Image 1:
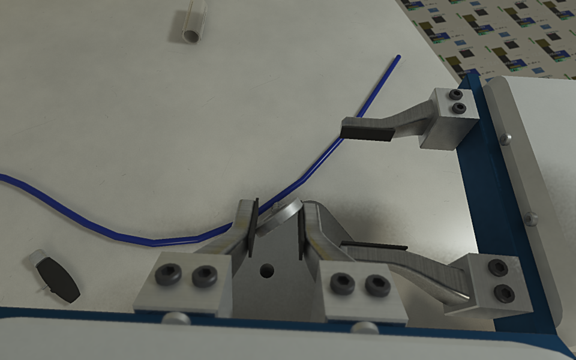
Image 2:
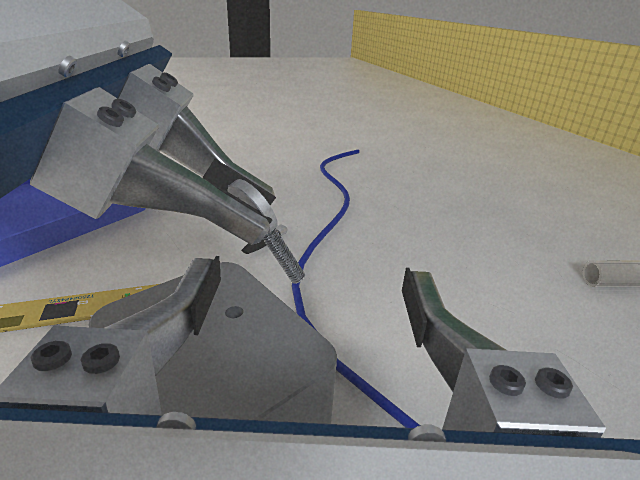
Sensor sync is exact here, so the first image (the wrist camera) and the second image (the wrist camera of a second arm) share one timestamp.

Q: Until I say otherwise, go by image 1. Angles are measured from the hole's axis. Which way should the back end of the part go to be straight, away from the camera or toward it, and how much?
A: Away from the camera, 29 degrees.
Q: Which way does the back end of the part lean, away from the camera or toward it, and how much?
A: Toward the camera, 29 degrees.
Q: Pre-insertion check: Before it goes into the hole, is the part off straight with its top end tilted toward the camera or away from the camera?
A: Its top end is tilted 29° toward the camera.
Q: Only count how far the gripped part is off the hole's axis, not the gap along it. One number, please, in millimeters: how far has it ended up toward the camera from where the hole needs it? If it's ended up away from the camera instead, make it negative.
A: -25.0 mm
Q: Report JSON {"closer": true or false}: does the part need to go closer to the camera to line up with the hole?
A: {"closer": true}
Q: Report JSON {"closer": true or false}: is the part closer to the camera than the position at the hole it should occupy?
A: {"closer": false}
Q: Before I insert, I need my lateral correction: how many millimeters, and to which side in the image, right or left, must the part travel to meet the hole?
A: 4.9 mm, left
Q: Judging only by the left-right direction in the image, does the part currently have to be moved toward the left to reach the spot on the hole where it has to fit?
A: Yes
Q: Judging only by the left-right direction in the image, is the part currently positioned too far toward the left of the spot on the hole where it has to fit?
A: No
